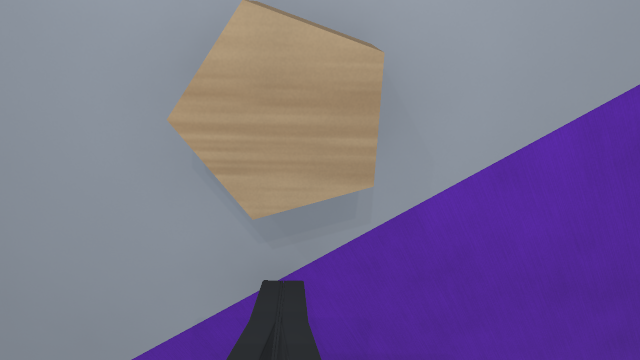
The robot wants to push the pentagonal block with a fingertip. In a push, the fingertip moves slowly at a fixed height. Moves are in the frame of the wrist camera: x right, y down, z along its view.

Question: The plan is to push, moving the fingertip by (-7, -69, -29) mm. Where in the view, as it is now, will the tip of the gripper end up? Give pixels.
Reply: (254, 112)

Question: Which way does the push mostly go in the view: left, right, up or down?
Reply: up

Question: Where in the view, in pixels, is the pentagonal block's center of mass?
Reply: (287, 110)

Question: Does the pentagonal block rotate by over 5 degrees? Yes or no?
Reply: Yes
